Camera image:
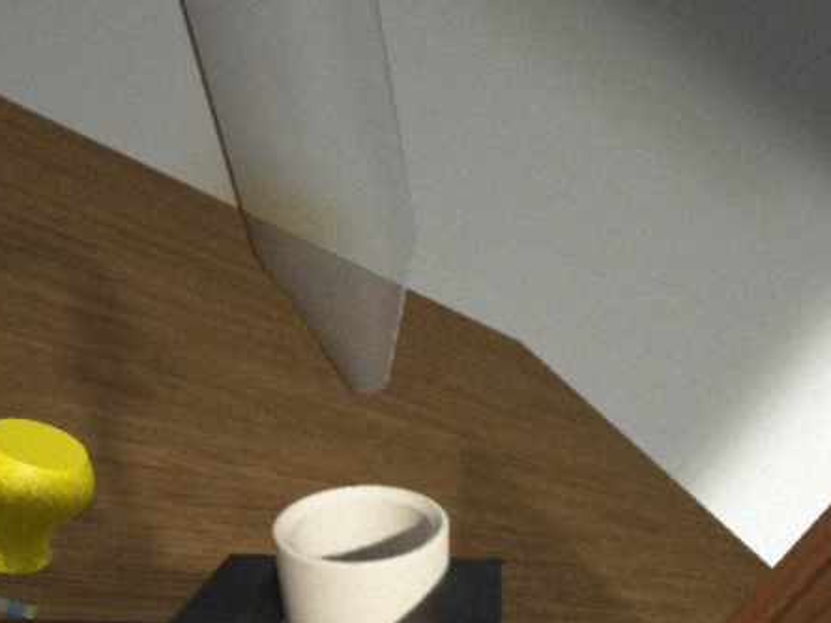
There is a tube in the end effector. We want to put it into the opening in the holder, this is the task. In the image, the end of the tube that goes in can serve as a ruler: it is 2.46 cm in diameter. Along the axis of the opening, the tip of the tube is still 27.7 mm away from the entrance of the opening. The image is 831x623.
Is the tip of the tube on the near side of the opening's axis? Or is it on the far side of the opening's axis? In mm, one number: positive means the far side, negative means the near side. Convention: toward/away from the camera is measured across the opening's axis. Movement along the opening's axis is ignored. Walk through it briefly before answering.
Tip at (368, 388), opening at (362, 521)
Gap along the axis ≈ 27.7 mm
Pushed straight in, it lands at (377, 535)
Its miss has a component of 14.9 px to the near side
Scale that way ≈ 2.5 px/mm
Offset = 14.9 / 2.5 = 6.0 mm
=> -6.0
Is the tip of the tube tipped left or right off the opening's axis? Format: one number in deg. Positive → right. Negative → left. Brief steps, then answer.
Tip at (368, 388)
30 mm back along its center line: (322, 183)
If it were straight, that would be at (356, 181)
The difference has a component of 34.4 px left
At about 7.14 px/mm, that's 34.4 / 7.14 = 4.8 mm
Its rear end leans asin(4.8 / 30) = 9° that way, so its tip points right
=> 9
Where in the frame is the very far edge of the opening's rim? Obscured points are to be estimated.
(360, 491)
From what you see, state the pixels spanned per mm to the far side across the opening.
2.4
